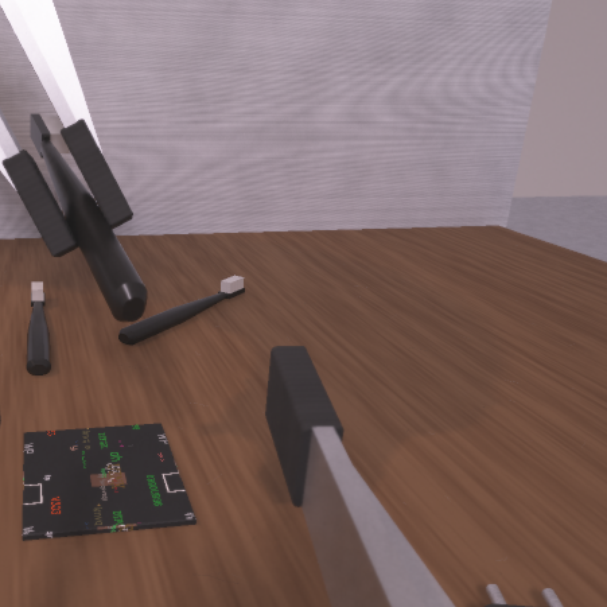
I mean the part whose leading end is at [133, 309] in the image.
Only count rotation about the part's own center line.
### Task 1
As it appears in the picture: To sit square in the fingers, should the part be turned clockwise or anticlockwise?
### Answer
Anticlockwise

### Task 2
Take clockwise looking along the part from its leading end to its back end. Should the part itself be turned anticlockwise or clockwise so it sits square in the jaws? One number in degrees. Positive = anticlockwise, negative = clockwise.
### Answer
+29

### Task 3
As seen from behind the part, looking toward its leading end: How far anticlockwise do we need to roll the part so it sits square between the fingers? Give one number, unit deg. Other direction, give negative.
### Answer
-29

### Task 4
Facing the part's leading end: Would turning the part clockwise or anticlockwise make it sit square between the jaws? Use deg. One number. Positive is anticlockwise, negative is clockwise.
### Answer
+29

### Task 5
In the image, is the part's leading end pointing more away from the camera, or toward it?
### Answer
Toward
